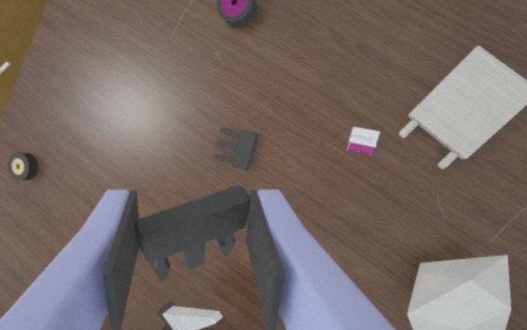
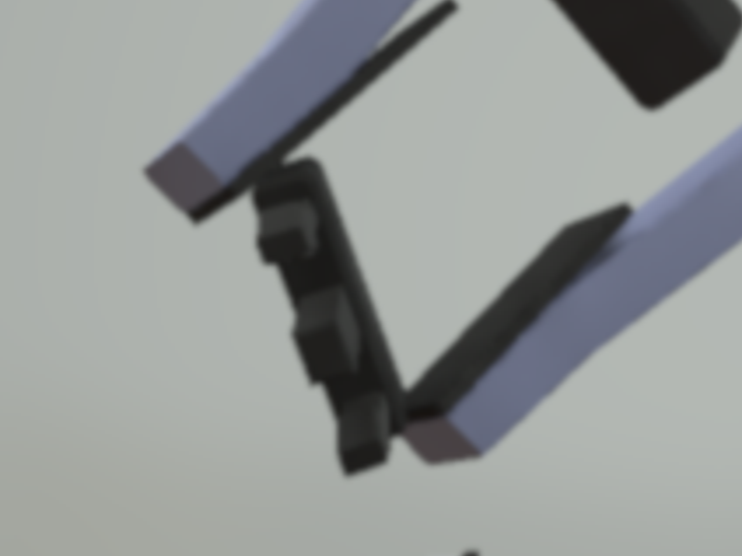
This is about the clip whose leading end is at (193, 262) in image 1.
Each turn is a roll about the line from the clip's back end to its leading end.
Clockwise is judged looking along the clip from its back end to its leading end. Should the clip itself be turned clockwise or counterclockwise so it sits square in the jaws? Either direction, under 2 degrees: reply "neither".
clockwise
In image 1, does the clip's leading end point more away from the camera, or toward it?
away
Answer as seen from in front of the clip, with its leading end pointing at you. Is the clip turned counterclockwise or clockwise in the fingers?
clockwise
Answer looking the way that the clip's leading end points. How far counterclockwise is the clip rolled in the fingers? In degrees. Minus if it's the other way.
+22
